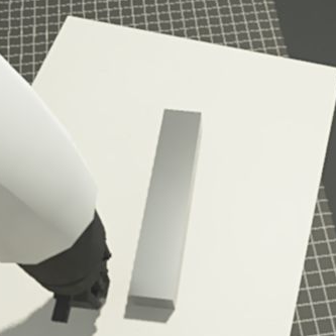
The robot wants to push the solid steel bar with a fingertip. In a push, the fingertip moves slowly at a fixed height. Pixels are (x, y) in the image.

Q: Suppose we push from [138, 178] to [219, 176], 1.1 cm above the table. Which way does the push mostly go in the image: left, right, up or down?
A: right

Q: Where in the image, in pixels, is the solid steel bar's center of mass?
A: [169, 203]

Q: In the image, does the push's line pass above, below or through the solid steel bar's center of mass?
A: Above it

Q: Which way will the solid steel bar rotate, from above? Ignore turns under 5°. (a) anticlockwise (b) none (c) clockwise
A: c
